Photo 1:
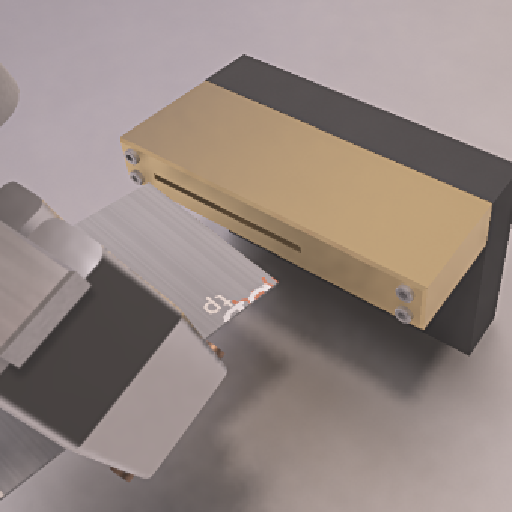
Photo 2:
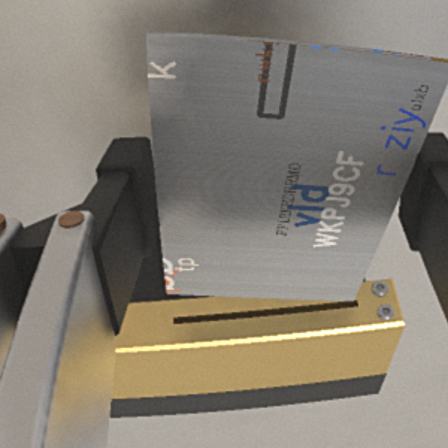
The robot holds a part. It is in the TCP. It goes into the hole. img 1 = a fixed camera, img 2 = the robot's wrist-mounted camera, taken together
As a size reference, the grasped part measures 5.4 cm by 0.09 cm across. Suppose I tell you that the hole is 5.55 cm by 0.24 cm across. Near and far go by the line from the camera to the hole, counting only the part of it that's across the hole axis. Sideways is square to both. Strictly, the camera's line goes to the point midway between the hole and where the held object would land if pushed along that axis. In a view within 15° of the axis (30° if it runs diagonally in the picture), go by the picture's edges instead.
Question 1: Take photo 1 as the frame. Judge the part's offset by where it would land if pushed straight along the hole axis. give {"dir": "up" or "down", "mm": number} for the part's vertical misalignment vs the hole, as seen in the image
{"dir": "down", "mm": 2}
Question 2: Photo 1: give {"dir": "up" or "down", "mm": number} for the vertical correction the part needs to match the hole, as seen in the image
{"dir": "up", "mm": 2}
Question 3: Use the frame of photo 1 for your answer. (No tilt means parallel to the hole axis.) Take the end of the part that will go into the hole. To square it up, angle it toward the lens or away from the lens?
Away from the lens
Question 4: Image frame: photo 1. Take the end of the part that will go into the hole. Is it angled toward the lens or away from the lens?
Toward the lens
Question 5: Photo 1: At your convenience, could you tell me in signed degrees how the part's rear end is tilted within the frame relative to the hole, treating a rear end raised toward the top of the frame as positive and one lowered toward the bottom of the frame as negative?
+7°
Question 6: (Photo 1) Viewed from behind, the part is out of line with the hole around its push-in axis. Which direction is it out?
Clockwise
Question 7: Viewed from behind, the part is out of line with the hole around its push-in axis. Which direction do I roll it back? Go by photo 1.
Counterclockwise
